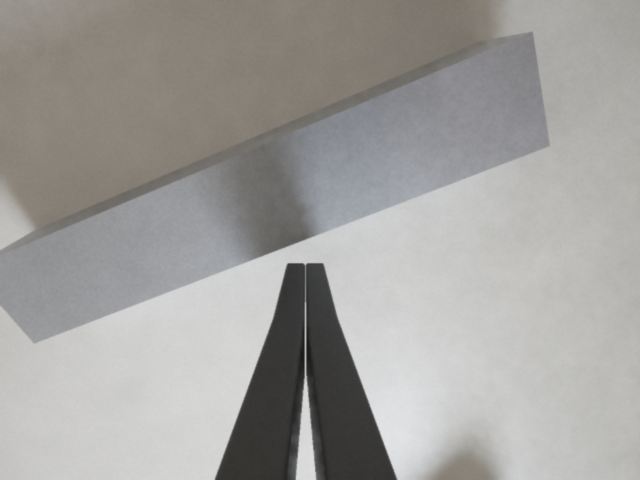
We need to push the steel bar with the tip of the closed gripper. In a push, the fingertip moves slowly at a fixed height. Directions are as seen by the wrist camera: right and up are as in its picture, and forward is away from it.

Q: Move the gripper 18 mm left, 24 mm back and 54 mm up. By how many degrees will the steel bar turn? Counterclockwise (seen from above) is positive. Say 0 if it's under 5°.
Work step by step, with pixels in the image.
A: The push goes from (305, 289) to (224, 76).
In the image, it goes mostly up.
The center of mass is at (254, 194).
The push's line passes right of the center of mass.
Pushing up, right of the center of mass, turns it counterclockwise.
Answer: 29

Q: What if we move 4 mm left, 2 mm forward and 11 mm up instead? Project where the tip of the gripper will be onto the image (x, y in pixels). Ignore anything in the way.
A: (292, 253)

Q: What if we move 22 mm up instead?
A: (305, 218)
